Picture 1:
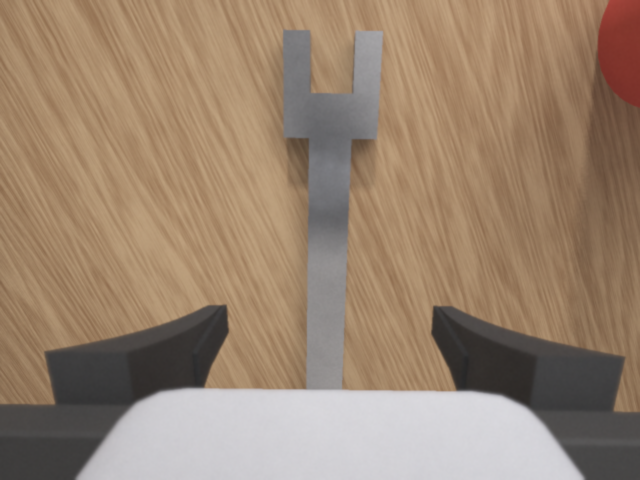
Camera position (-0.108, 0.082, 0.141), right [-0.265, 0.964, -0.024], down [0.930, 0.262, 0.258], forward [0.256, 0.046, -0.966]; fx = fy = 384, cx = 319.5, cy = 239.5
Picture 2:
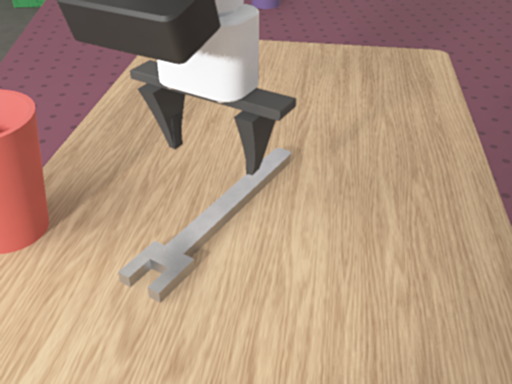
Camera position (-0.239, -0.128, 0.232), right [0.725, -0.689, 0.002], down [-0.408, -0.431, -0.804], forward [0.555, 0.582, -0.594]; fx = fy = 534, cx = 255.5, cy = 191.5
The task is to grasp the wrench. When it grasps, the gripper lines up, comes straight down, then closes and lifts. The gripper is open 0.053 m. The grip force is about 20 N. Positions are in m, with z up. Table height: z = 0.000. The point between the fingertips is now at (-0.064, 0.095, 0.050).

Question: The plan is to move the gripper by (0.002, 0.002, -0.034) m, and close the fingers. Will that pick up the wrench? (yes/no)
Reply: no

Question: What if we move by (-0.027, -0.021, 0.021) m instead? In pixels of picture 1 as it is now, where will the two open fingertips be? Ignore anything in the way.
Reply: (121, 217) and (401, 217)

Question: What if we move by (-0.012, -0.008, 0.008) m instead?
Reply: (198, 281) and (427, 282)

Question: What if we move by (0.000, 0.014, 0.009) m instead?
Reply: (273, 349) and (495, 351)
